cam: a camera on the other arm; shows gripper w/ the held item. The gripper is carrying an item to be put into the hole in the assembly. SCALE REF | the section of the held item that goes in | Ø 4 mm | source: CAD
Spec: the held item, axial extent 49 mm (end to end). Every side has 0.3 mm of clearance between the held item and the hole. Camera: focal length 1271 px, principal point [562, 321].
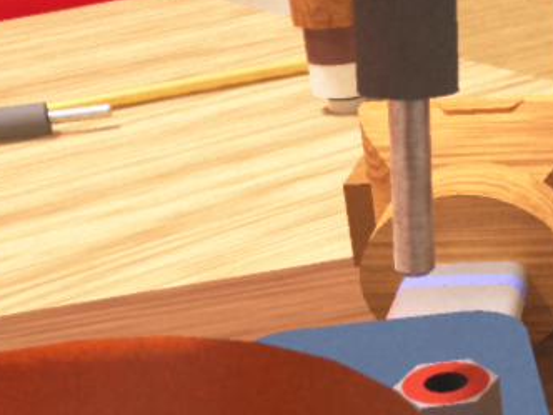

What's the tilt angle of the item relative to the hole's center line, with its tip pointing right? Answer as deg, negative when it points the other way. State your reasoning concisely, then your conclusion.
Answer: Tip at [415, 273]
20 mm back along its center line: [407, 70]
If it were straight, that would be at [391, 74]
The difference has a component of 16.3 px right
At about 10.77 px/mm, that's 16.3 / 10.77 = 1.5 mm
Its back end leans asin(1.5 / 20) = 4° that way, so its tip points left
Final answer: -4
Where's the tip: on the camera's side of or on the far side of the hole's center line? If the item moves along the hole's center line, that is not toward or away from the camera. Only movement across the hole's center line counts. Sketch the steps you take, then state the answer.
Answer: Tip at [415, 273], hole at [445, 382]
Gap along the axis ≈ 11.4 mm
Pushed straight in, it lands at [427, 374]
Its miss has a component of 10.2 px away from the camera
Scale that way ≈ 4.47 px/mm
Offset = 10.2 / 4.47 = 2.3 mm
Final answer: far side
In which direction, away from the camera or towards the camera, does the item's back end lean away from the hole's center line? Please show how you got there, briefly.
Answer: If it were straight, the item would be seen about 68° from end-on
It's seen about 73° from end-on
Its back end leans 73 - 68 = 5° away from the camera, so its tip points towards the camera
Final answer: away
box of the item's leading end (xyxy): [401, 269, 429, 277]
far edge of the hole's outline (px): [444, 372]
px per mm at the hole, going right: 9.9
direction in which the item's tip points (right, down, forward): [0.00, 0.94, 0.33]
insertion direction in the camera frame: [0.06, 0.90, 0.43]
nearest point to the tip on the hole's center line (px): [434, 280]
